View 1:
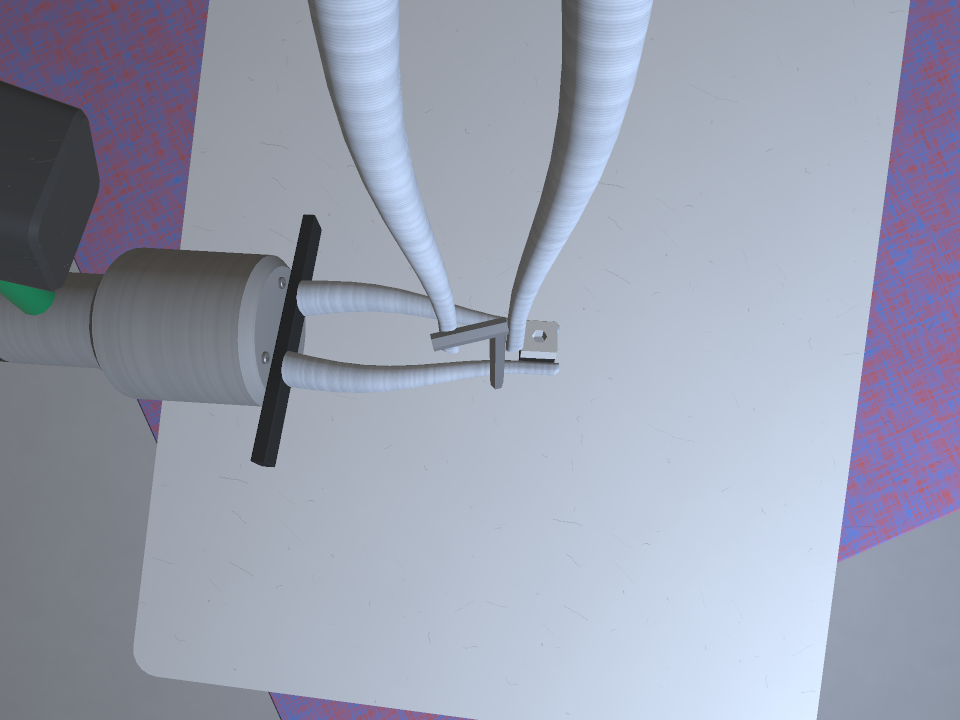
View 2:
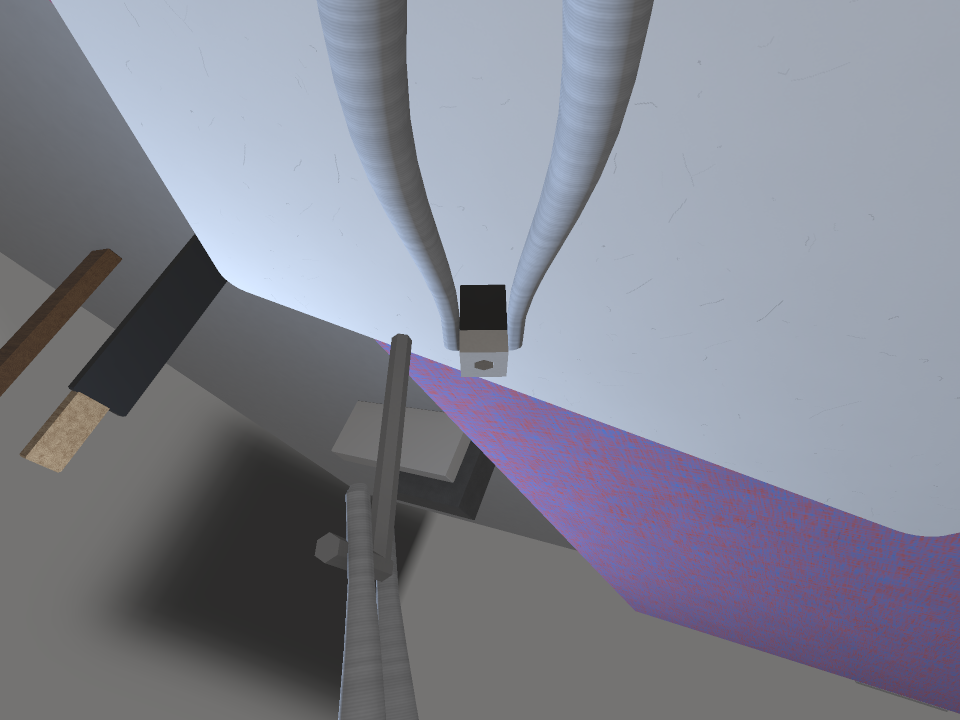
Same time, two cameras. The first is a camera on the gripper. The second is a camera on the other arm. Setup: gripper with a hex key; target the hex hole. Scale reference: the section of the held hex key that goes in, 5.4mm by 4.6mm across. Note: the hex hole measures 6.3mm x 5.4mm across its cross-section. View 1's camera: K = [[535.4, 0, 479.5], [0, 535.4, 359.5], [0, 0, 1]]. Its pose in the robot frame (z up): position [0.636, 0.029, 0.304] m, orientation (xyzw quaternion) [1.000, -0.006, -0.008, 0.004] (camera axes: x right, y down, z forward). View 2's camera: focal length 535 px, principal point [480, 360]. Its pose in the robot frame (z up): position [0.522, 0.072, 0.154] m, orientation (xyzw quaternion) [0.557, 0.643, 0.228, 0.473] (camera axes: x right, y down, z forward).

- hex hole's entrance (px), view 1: [539, 336]
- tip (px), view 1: [496, 383]
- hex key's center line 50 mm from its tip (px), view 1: [497, 336]
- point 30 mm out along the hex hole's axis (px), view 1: [547, 302]
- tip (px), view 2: [402, 338]
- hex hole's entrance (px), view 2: [483, 365]
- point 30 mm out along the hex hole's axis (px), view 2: [485, 464]
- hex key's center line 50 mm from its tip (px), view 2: [380, 533]
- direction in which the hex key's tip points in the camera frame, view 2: [0.02, -0.86, 0.51]
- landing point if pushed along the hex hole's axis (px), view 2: [402, 335]
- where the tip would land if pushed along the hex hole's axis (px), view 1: [496, 384]

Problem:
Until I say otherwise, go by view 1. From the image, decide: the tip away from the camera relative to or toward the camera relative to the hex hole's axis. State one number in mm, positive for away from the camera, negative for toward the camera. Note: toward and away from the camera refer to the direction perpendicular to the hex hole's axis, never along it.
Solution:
-23.1

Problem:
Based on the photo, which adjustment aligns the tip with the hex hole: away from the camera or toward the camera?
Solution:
away

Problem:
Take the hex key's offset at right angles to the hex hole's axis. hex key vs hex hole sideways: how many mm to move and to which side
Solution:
14.2 mm, right

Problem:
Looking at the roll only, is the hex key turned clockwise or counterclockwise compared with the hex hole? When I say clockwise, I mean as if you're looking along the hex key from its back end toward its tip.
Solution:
counterclockwise

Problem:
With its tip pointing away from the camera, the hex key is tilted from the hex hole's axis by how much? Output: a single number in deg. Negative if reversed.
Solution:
2

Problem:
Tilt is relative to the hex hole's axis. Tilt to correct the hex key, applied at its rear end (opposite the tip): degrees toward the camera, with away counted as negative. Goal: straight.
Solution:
-2°
